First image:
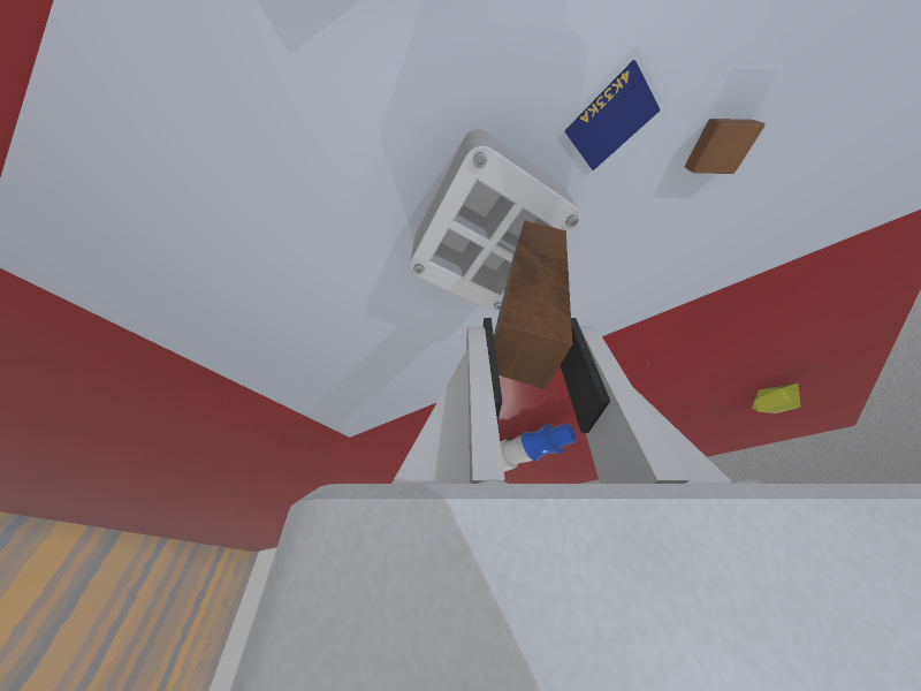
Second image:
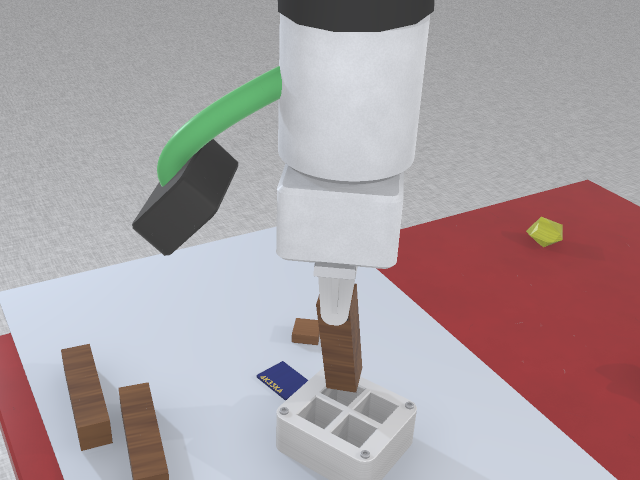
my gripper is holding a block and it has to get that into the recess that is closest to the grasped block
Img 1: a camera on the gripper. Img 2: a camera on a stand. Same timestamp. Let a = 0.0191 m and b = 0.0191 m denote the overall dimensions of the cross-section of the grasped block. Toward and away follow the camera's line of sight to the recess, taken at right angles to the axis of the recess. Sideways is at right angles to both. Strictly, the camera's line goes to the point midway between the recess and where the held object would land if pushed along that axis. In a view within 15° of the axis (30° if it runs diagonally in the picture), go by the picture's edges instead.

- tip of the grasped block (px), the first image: [537, 245]
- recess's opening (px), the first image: [526, 238]
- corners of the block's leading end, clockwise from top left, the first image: [524, 220], [566, 230], [550, 268], [512, 258]
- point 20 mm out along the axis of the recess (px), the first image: [533, 260]
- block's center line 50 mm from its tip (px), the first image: [531, 302]
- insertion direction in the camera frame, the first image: [0.00, -0.73, 0.68]
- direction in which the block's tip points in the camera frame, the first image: [0.25, -0.64, 0.73]
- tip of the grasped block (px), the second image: [344, 378]
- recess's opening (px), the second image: [342, 390]
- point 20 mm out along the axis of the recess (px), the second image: [344, 365]
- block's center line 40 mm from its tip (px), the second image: [340, 338]
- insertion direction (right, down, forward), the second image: [-0.04, 0.86, 0.50]
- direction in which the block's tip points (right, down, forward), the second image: [0.08, 0.72, 0.69]
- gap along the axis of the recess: 6 mm
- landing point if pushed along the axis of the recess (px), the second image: [344, 385]
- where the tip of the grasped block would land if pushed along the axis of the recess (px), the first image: [535, 239]
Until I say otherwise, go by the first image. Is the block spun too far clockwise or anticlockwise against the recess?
anticlockwise
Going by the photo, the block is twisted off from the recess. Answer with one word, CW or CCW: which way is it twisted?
CCW
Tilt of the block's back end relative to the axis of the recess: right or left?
left
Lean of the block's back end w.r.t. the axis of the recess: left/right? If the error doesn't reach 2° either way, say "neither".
left
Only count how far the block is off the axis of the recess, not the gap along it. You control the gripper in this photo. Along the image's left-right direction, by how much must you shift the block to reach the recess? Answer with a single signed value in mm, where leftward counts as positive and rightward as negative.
+4 mm
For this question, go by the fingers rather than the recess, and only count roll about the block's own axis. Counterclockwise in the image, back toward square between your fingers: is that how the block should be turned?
Yes
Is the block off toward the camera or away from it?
away
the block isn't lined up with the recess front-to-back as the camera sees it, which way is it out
back, away from the camera
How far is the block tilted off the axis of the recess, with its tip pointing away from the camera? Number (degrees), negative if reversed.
12
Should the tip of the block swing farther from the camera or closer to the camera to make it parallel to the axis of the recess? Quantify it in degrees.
closer, 12°
